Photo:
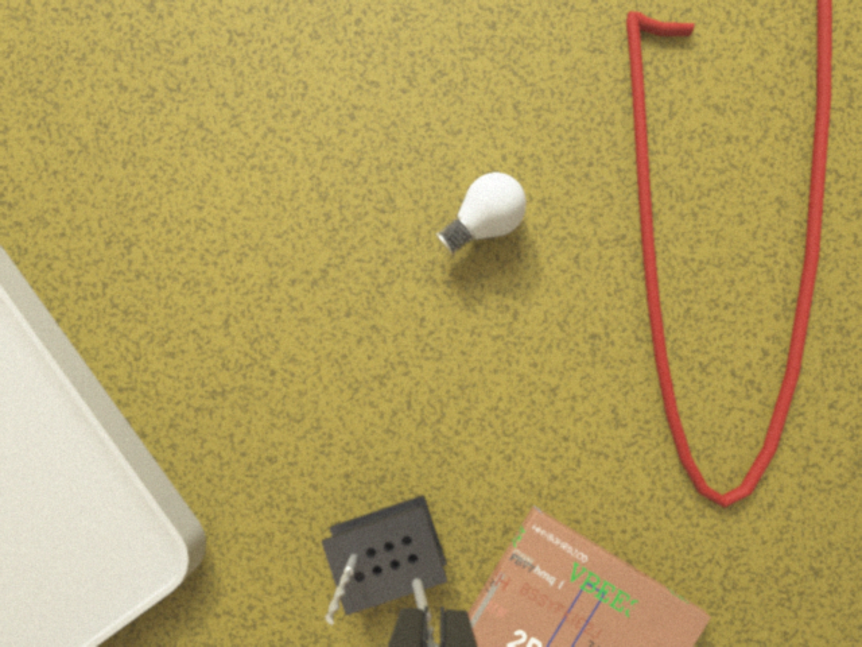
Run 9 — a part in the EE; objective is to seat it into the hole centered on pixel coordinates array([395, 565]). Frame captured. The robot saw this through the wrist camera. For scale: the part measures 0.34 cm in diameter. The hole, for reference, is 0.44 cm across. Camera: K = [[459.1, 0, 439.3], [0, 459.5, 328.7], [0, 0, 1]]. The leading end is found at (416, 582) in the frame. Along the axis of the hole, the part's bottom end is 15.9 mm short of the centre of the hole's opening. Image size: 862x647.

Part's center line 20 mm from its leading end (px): (424, 612)
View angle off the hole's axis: 27°
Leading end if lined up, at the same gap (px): (390, 586)
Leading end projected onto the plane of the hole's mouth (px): (419, 561)
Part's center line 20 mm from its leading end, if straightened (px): (413, 616)

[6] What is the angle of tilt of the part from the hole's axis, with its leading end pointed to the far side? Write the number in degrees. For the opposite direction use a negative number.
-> +4

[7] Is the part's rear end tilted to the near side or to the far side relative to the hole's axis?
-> Near side

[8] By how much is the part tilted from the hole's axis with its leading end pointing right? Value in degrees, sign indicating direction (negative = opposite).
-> -10

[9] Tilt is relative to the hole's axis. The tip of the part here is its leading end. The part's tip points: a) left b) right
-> a

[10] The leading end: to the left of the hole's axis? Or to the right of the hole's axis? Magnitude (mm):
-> Right, 9 mm

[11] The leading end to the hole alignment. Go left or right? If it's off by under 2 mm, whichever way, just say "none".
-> Left

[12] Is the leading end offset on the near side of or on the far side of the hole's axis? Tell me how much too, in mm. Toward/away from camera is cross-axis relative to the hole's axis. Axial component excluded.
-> Near side, 3 mm
